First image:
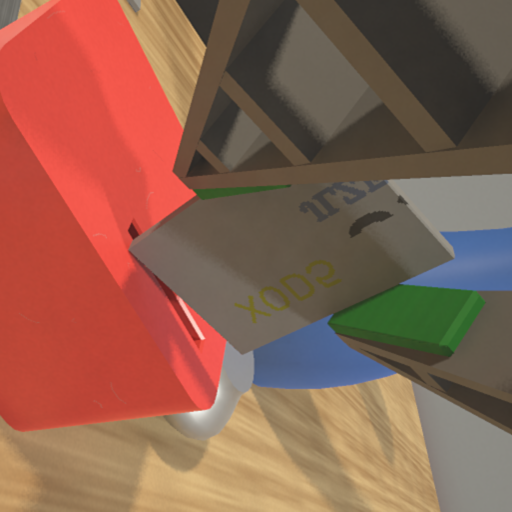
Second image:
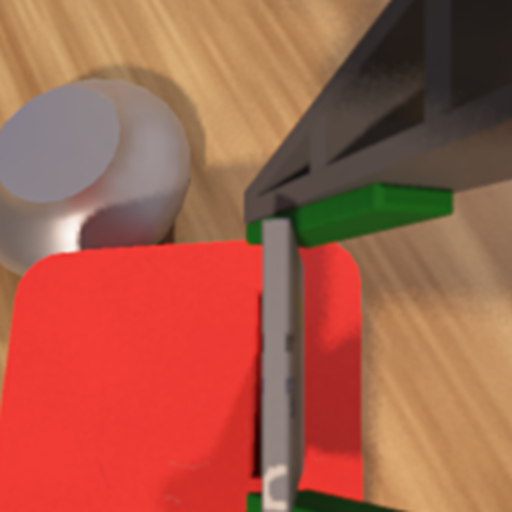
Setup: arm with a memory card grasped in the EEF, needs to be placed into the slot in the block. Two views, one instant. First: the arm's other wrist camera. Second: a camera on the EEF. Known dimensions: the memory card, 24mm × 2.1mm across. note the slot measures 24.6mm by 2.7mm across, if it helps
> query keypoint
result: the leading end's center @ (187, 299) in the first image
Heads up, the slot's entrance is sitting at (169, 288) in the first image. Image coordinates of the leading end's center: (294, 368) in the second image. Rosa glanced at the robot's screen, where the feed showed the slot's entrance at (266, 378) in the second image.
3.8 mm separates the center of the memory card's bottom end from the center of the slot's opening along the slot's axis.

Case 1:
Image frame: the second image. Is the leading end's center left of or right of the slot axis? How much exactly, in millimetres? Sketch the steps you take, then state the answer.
Leading end at (294, 368), slot at (266, 378)
Gap along the axis ≈ 3.8 mm
Pushed straight in, it lands at (296, 378)
Its miss has a component of 29.8 px right
Scale that way ≈ 8.39 px/mm
Offset = 29.8 / 8.39 = 3.6 mm
=> 3.6 mm right

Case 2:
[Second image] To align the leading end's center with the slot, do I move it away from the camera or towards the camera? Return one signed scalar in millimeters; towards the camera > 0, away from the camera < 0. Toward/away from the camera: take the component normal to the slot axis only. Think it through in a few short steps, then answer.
The second image: leading end at (294, 368), slot at (266, 378)
The first image: leading end at (187, 299), slot at (169, 288)
Let g be the gap along the axis, d the offset away from the second image's camera, and s the offset to the right in the second image
s ≈ 3.6 mm
In the second image it looks 0.2 mm out along the axis: 0.31 g + 0.95 d - 0.05 s = 0.2
In the first image it looks 2.2 mm out along the axis: 0.9 g + 0.33 d - 0.27 s = 2.2
Solving: g = 3.8 mm, d = -0.9 mm
=> -0.9

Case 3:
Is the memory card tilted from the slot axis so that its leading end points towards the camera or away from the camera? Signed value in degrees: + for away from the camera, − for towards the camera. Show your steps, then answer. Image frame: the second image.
Leading end at (294, 368)
30 mm back along its center line: (276, 368)
If it were straight, that would be at (271, 258)
The difference has a component of 101.0 px towards the camera
At about 11.02 px/mm, that's 101.0 / 11.02 = 9.2 mm
Its rear end leans asin(9.2 / 30) = 18° that way, so its leading end points away from the camera
=> 18

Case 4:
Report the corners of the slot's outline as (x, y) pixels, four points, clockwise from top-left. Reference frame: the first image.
(134, 221), (203, 339), (201, 350), (129, 231)

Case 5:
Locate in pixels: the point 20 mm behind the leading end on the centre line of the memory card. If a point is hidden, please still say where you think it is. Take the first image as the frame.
(302, 233)

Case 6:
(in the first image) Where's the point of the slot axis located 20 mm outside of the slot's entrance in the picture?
(298, 257)

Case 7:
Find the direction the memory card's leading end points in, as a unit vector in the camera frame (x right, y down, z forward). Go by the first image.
[-0.63, 0.47, 0.62]

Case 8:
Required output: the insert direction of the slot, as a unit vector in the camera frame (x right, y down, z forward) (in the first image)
[-0.82, 0.25, 0.51]

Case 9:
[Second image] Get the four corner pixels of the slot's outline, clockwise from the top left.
(258, 289), (279, 288), (274, 476), (251, 475)

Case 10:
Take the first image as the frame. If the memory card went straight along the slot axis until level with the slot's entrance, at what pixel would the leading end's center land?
(164, 305)
